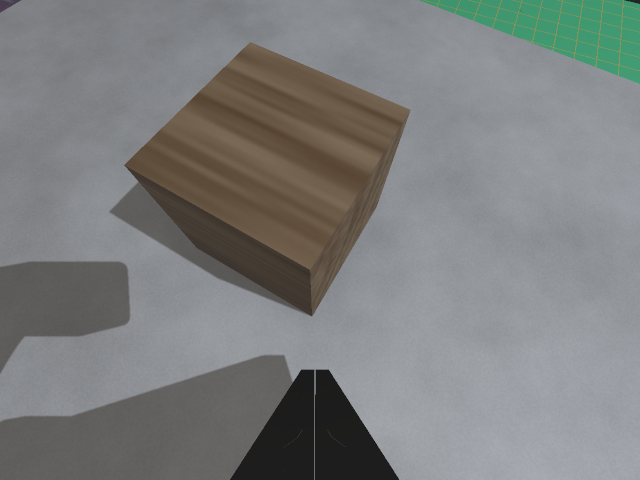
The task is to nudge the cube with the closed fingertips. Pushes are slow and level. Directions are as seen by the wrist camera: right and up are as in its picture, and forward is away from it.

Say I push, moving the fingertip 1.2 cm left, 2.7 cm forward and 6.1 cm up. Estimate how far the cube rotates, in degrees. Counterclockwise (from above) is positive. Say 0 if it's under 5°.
7
